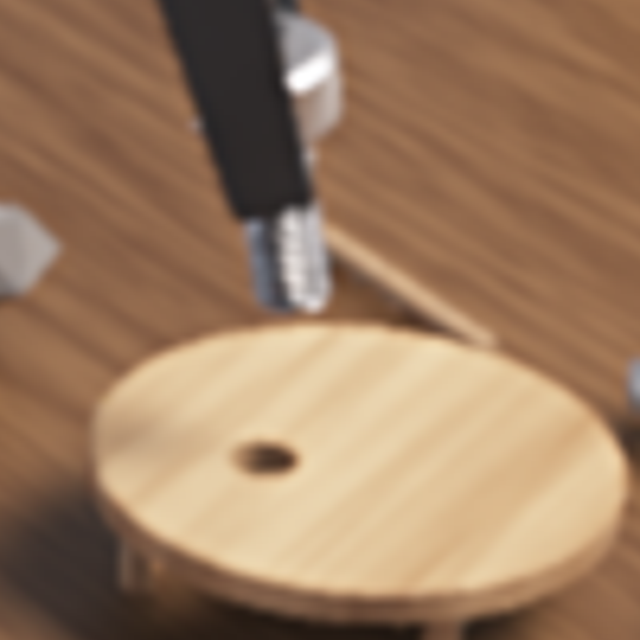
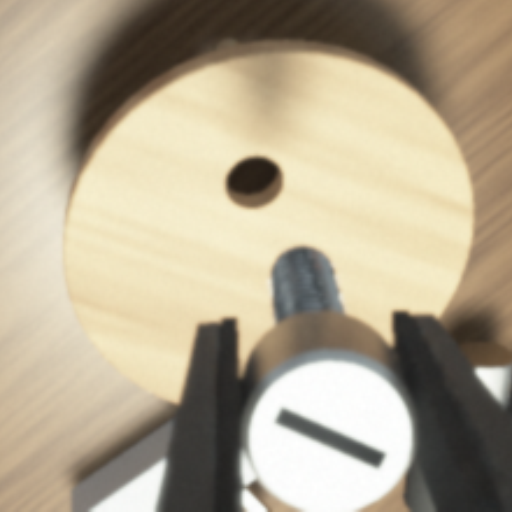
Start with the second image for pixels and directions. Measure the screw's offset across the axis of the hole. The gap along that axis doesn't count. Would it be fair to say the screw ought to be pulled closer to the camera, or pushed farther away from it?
pulled
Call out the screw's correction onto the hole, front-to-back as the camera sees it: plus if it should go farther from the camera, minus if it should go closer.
-2.8 mm
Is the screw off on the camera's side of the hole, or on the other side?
the other side
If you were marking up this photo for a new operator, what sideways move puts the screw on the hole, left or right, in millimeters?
Left, 2.5 mm
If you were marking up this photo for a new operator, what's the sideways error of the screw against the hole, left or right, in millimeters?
Right, 2.5 mm
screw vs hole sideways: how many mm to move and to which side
2.5 mm, left
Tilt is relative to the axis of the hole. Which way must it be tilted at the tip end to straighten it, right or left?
left
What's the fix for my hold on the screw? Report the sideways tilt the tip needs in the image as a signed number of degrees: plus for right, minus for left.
-4°
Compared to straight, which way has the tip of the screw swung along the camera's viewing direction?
Away from the camera
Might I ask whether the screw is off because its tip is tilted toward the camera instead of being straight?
No
